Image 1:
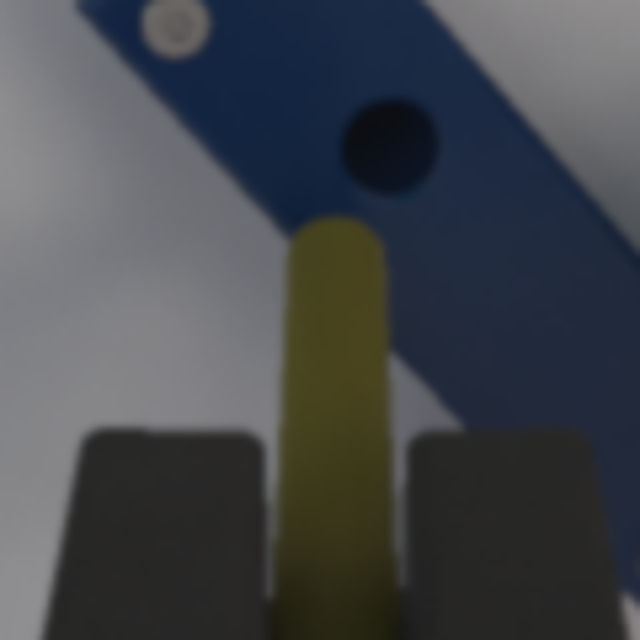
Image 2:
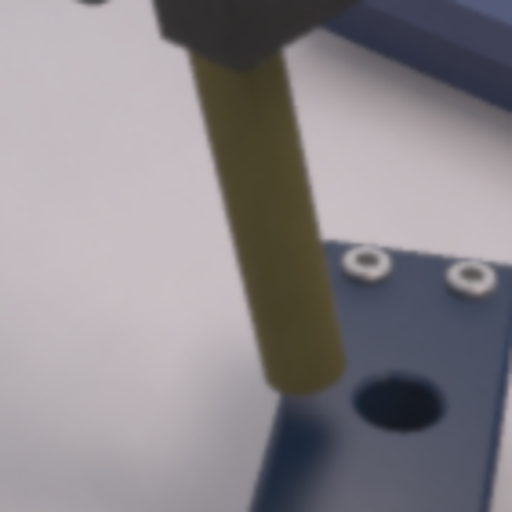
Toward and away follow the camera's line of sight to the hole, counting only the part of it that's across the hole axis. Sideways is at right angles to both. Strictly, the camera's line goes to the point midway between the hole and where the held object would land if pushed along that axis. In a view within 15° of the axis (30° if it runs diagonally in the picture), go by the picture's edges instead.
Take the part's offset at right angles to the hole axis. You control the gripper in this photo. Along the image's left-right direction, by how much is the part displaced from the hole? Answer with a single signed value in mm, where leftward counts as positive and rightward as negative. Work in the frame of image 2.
+8.5 mm
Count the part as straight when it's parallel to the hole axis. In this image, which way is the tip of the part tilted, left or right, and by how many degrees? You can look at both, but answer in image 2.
Right, 13 degrees
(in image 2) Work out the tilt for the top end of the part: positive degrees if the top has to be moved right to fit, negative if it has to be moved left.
+13°
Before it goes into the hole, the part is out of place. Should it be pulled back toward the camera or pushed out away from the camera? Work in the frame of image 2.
Pushed out
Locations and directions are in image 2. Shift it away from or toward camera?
Away
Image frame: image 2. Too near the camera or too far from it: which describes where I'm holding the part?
Too near the camera.
